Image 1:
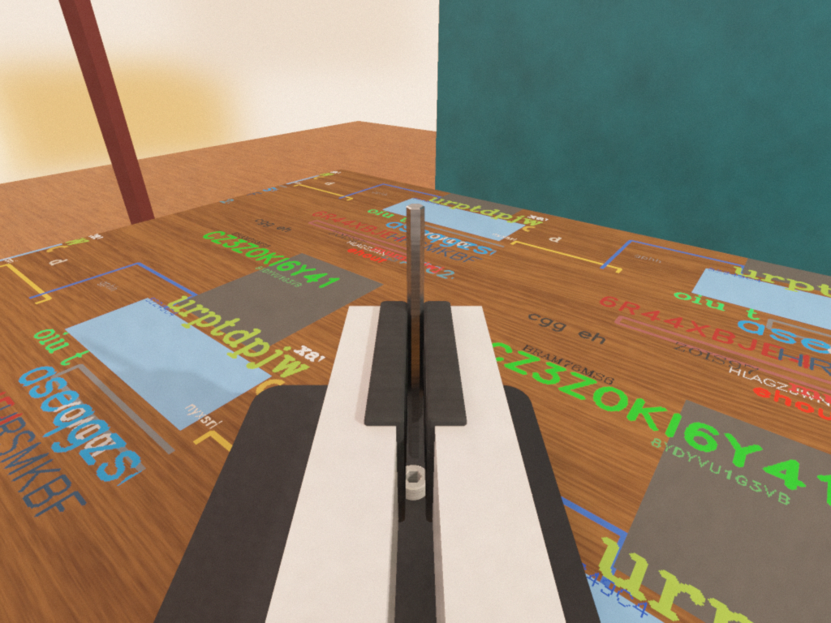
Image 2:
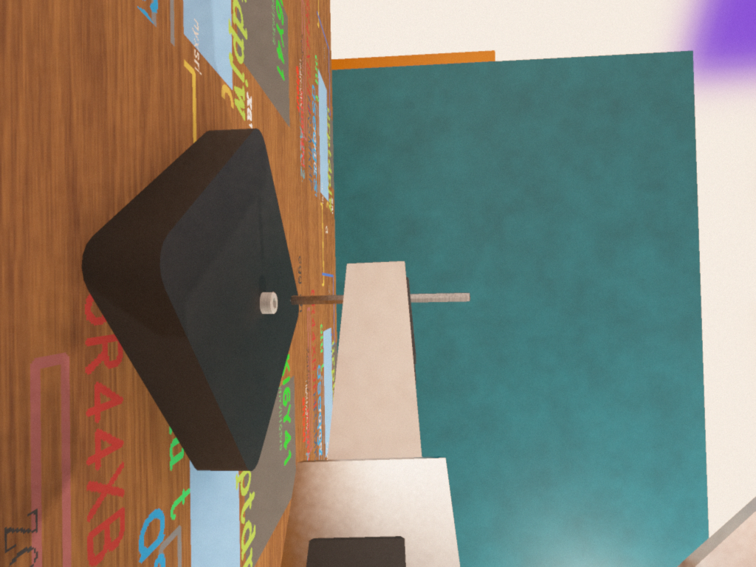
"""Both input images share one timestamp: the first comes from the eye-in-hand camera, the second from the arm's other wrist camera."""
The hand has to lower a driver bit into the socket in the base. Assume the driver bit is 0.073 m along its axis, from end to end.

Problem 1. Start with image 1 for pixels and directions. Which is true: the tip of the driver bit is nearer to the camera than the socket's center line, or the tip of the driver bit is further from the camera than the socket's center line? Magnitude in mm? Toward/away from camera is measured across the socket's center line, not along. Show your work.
Image 1: tip at [415, 454], socket at [413, 476]
Image 2: tip at [291, 300], socket at [274, 302]
Let g be the gap along the axis, d the offset away from image 1's camera, and s the offset to the right in image 1
s ≈ 0.6 mm
In image 1 it looks 5.9 mm out along the axis: 0.64 g + 0.77 d = 5.9
In image 2 it looks 6.8 mm out along the axis: 0.96 g + 0.23 d + 0.19 s = 6.8
Solving: g = 6.4 mm, d = 2.3 mm
So: Further, 2.3 mm
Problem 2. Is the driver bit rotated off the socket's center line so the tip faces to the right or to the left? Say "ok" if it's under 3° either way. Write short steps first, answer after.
Tip at [415, 454]
50 mm back along its center line: [415, 302]
If it were straight, that would be at [415, 302]
The difference has a component of 0.0 px to the right
At about 4.32 px/mm, that's 0.0 / 4.32 = 0.0 mm
Its back end leans asin(0.0 / 50) = 0° that way
So: ok
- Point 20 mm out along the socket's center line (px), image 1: [413, 425]
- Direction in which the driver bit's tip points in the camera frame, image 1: [0.00, 0.86, 0.51]
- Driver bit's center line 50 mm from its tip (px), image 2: [412, 297]
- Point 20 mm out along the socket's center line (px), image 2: [322, 301]
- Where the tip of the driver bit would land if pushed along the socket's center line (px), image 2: [276, 300]
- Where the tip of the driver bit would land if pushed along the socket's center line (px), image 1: [415, 470]
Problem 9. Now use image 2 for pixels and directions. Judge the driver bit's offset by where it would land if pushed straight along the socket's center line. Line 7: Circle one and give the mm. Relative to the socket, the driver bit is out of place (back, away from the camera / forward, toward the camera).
Back, away from the camera, 2.1 mm
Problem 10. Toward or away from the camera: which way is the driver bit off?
Away from the camera
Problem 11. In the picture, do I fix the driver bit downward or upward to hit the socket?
Fix it downward in the picture.
